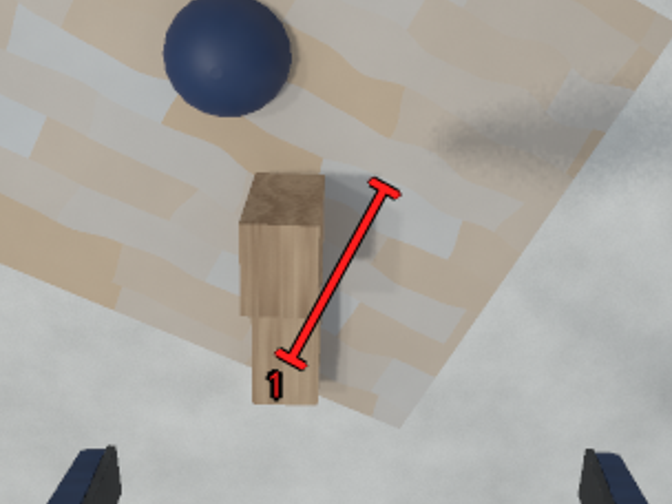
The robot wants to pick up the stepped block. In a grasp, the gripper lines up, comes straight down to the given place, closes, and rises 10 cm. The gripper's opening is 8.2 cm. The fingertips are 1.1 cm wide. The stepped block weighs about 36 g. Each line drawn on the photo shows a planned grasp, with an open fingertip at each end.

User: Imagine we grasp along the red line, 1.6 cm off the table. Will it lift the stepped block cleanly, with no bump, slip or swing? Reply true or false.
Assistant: false
